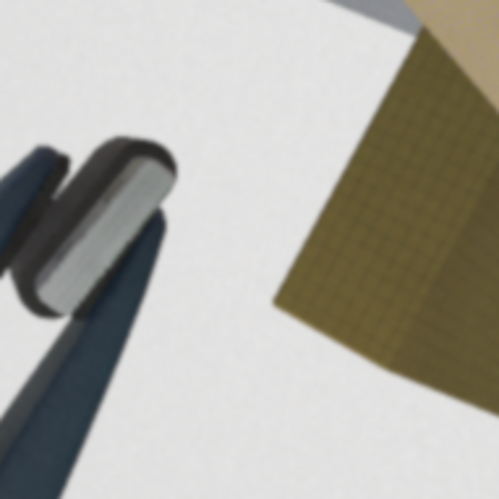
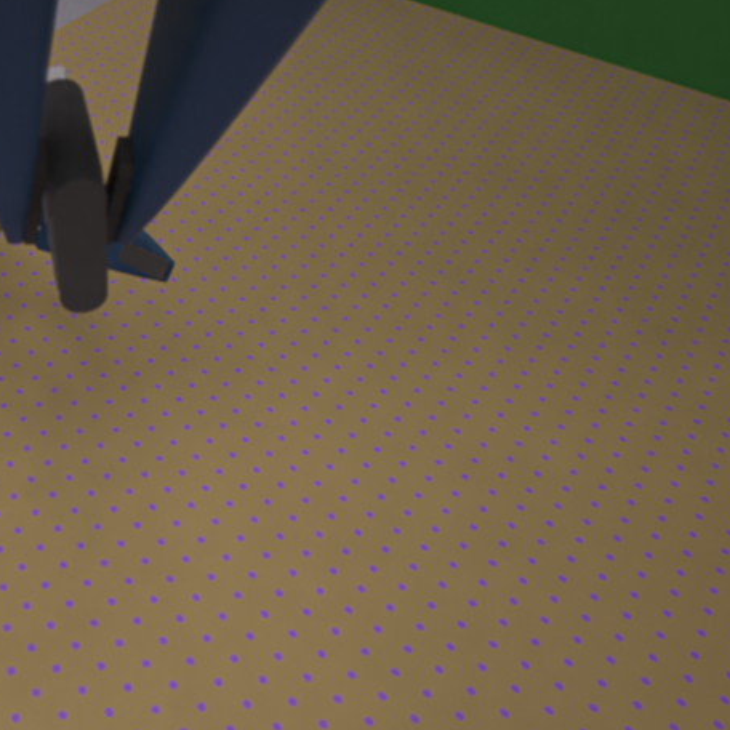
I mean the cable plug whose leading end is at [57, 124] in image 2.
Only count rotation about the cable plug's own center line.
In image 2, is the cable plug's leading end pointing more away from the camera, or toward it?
Away

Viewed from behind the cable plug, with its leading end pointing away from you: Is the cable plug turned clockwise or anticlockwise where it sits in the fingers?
Anticlockwise

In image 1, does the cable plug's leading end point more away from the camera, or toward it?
Toward
